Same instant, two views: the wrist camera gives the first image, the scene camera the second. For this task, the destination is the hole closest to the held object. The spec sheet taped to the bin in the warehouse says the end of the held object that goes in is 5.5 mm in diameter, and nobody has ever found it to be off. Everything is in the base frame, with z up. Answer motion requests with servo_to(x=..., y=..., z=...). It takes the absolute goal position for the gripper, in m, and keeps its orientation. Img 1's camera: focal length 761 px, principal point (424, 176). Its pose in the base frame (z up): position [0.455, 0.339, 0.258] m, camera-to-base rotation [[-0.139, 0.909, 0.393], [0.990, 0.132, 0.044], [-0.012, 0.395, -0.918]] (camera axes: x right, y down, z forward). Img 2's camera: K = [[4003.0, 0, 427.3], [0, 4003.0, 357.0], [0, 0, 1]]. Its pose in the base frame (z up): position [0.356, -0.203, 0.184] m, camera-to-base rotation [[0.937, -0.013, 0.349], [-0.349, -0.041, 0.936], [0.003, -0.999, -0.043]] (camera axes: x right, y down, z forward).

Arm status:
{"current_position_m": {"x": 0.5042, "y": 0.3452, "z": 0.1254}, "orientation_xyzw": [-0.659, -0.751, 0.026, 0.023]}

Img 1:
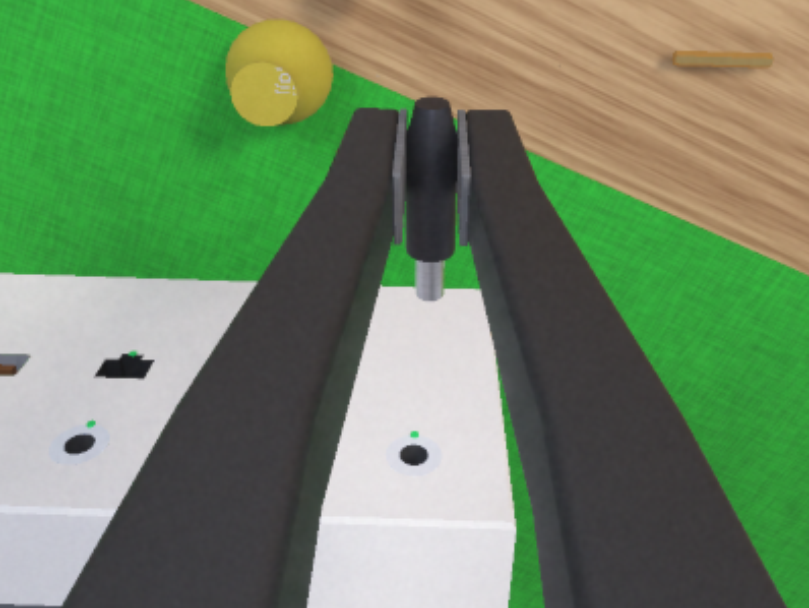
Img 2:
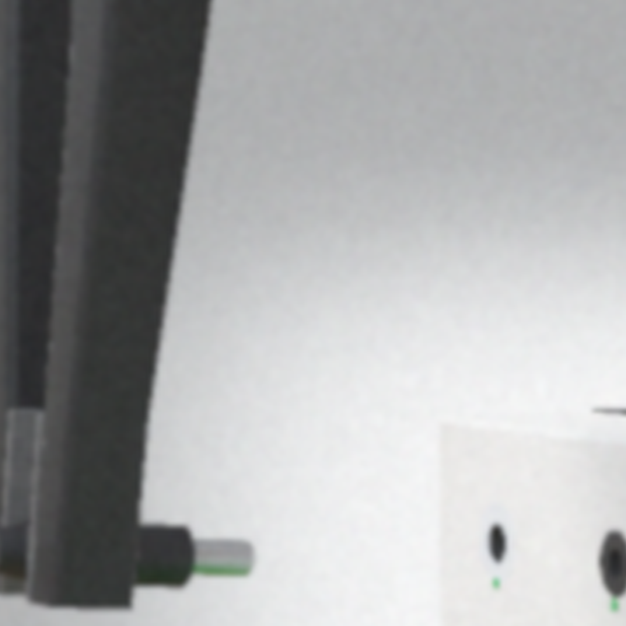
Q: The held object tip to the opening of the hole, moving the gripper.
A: servo_to(x=0.5435, y=0.3473, z=0.1263)
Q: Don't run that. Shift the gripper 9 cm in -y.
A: servo_to(x=0.5042, y=0.2552, z=0.1254)
